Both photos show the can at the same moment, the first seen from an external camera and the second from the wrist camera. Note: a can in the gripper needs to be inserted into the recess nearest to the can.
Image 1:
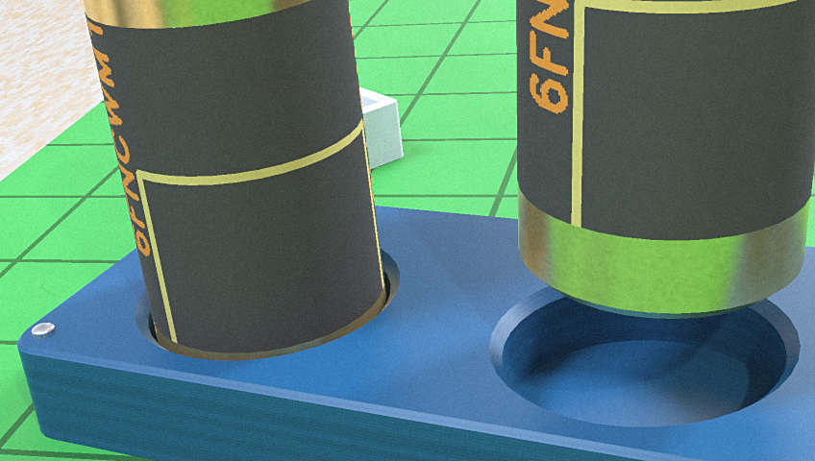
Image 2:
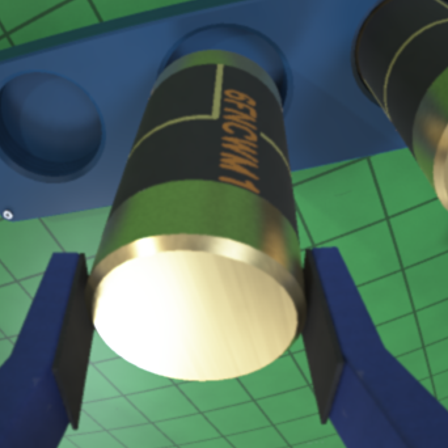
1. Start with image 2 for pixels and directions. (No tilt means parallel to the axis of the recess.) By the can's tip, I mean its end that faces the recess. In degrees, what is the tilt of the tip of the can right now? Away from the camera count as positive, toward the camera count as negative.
-2°
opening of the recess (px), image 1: [640, 339]
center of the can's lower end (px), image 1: [658, 256]
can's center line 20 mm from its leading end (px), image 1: [663, 136]
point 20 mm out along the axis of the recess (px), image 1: [637, 229]
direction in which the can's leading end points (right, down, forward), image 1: [0.04, 0.90, 0.43]
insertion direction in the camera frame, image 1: [0.11, 0.90, 0.42]
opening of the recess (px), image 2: [224, 90]
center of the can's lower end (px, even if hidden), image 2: [215, 109]
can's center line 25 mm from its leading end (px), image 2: [211, 149]
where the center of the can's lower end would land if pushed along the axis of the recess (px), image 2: [215, 89]
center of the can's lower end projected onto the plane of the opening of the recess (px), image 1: [660, 344]
